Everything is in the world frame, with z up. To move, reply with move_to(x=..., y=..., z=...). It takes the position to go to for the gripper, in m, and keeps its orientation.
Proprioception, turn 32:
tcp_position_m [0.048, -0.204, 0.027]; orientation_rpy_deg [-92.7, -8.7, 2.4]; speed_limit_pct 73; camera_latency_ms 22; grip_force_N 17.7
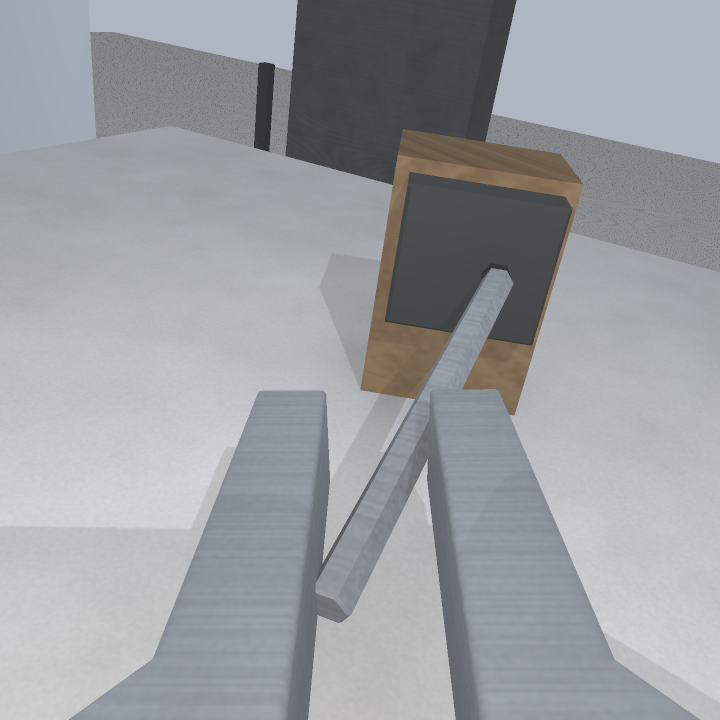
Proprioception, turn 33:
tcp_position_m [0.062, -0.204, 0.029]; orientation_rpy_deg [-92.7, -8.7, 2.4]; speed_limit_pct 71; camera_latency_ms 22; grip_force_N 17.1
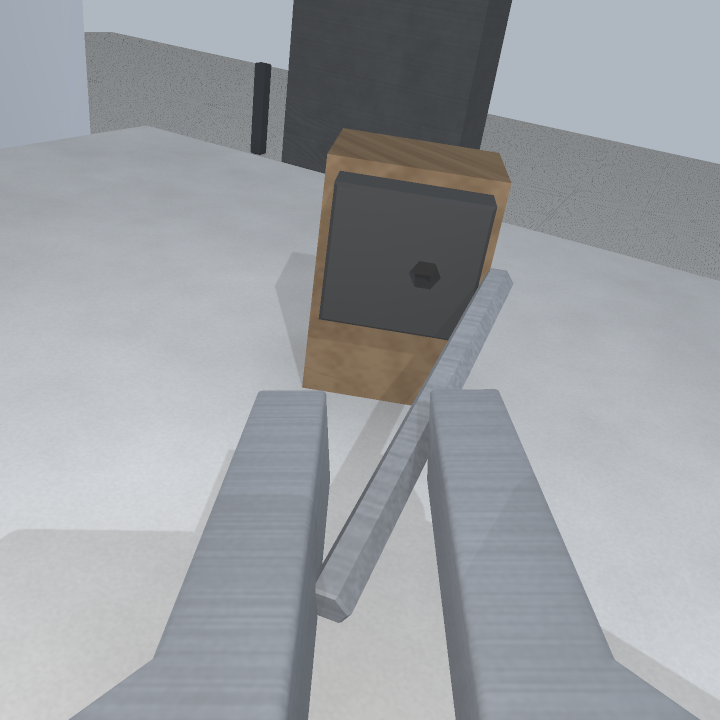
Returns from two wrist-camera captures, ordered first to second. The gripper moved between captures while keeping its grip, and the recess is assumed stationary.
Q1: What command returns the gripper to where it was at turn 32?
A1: move_to(x=0.048, y=-0.204, z=0.027)
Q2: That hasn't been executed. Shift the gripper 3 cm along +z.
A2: move_to(x=0.062, y=-0.204, z=0.059)
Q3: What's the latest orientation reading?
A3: [-92.7, -8.7, 2.4]
